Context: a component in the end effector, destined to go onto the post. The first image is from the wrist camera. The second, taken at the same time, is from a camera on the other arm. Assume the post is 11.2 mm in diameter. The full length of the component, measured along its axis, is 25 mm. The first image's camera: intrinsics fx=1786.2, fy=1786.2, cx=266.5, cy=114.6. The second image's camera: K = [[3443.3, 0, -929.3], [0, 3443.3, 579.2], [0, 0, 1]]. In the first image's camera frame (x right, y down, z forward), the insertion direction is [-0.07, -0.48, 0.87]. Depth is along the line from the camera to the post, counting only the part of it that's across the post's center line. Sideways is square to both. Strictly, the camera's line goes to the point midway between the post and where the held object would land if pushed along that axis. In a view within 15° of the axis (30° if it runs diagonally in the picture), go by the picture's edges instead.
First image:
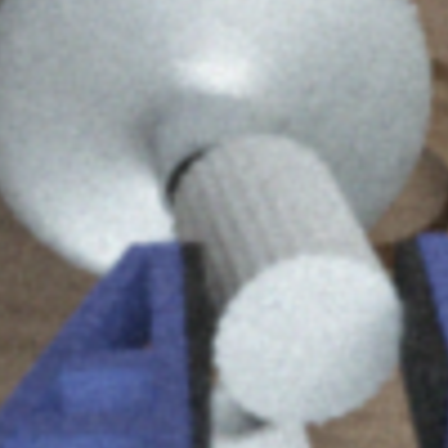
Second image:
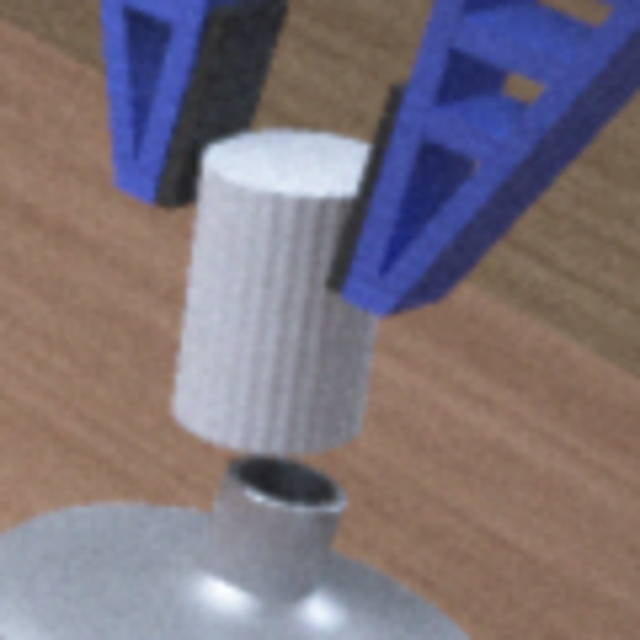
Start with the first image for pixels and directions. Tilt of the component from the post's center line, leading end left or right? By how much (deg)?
Left, 8 deg
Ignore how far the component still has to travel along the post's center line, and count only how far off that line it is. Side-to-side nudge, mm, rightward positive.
-4.0 mm
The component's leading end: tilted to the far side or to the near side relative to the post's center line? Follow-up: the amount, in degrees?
Far side, 5 deg
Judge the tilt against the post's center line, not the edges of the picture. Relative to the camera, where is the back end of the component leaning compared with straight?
Toward the camera
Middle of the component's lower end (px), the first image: (253,212)
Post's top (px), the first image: (211,188)
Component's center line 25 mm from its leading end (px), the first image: (310,340)
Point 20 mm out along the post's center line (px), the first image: (221,302)
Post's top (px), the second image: (287,481)
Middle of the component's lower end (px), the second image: (266,416)
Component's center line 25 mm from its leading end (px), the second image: (301,165)
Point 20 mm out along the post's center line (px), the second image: (352,289)
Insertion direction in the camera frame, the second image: [-0.12, 0.86, 0.50]
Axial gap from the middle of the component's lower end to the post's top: 5.0 mm
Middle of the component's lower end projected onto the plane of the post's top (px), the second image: (251,463)
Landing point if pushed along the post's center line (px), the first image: (250,186)
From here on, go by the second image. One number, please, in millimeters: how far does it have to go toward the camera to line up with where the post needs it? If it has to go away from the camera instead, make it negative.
+1.8 mm
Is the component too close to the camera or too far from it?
Too far
